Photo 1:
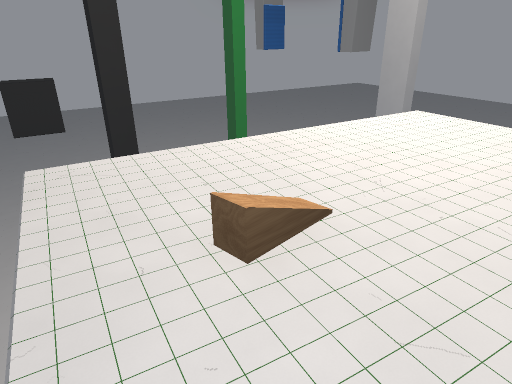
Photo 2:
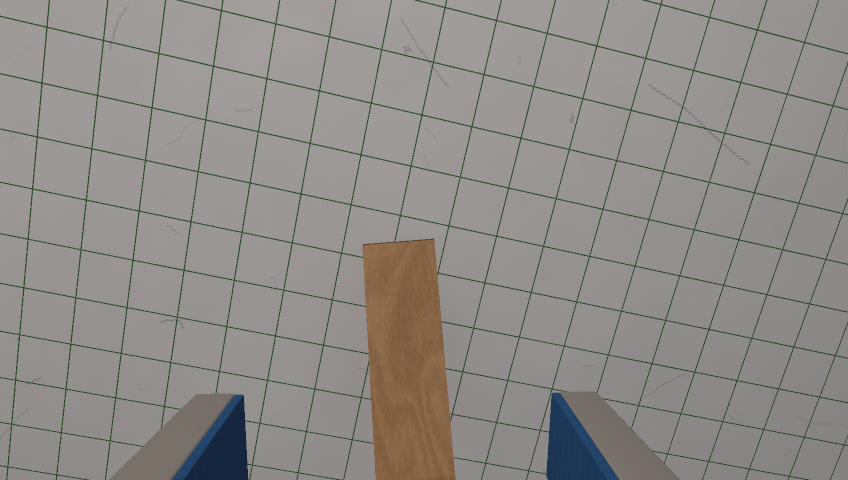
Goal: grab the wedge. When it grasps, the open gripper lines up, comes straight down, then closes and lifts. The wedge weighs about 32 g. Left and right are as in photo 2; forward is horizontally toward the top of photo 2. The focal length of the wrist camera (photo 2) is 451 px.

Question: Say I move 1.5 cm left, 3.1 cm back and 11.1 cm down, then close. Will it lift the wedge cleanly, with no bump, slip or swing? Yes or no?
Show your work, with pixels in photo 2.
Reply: Open fingertips: (304, 352) and (434, 352)
Their height above the table: 0.2 cm
Way in: a finger hits the wedge at (448, 397).
Answer: No
